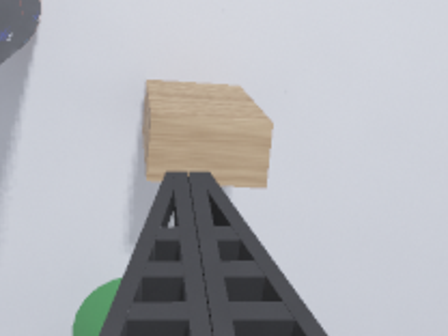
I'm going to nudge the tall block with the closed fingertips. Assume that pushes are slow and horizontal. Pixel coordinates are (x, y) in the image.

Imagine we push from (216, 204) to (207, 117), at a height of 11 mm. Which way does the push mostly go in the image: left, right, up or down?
up

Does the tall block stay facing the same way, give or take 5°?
No.
